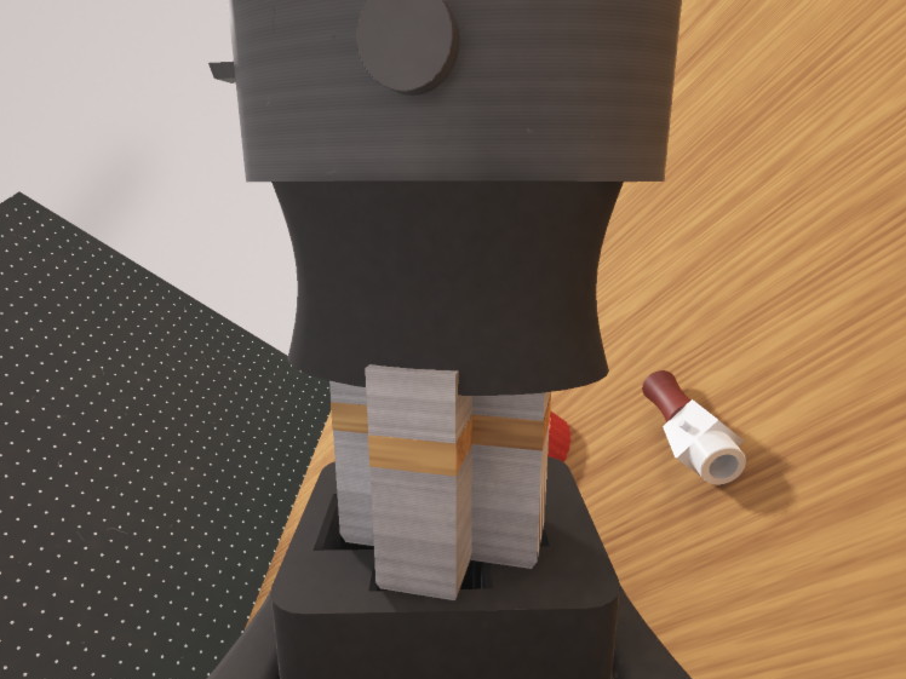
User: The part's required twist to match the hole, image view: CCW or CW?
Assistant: CCW
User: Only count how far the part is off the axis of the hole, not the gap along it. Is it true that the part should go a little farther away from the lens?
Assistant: Yes
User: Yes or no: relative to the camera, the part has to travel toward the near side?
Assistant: No
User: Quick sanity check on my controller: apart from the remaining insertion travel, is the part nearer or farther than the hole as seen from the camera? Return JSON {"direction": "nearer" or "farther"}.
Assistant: {"direction": "nearer"}
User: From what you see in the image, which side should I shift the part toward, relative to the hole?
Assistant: The left
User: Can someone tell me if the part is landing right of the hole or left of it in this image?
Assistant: It's landing right of it.
